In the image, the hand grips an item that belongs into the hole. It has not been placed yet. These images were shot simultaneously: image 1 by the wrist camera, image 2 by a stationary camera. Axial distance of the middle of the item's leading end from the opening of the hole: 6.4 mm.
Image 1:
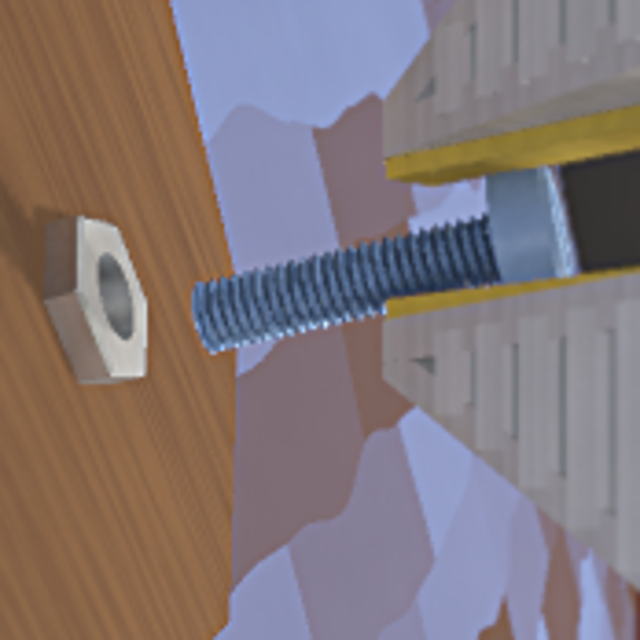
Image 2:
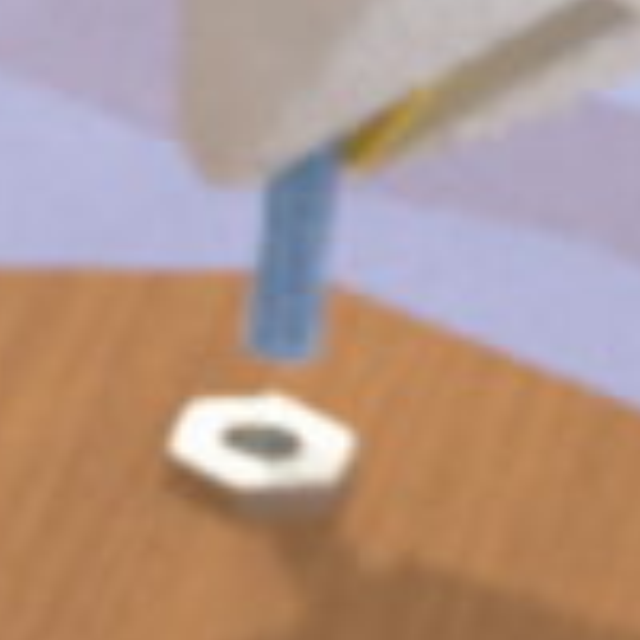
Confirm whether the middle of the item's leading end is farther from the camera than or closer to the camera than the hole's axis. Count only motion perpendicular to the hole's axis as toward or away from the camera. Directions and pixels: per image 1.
farther
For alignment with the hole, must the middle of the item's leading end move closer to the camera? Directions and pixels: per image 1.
yes
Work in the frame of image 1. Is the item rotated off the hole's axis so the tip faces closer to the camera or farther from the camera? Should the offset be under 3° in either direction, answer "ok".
ok
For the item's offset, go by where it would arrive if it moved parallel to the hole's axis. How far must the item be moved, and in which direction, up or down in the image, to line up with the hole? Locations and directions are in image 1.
3 mm up
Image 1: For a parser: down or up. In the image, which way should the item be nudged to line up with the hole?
up
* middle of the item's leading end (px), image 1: [203, 318]
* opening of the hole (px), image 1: [116, 296]
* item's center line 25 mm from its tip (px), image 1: [512, 245]
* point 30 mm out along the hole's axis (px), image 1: [482, 206]
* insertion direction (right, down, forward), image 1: [-0.93, 0.19, 0.33]
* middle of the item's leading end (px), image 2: [282, 347]
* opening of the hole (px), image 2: [261, 440]
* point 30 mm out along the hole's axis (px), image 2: [298, 86]
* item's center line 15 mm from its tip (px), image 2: [301, 171]
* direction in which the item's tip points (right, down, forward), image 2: [-0.11, 0.81, 0.57]
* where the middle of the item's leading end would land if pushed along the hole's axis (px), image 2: [274, 420]
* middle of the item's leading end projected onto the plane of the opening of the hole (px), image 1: [130, 335]
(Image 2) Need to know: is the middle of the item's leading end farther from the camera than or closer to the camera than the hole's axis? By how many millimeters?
farther, 3 mm
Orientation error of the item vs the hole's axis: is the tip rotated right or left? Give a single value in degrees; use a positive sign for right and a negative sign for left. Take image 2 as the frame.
0
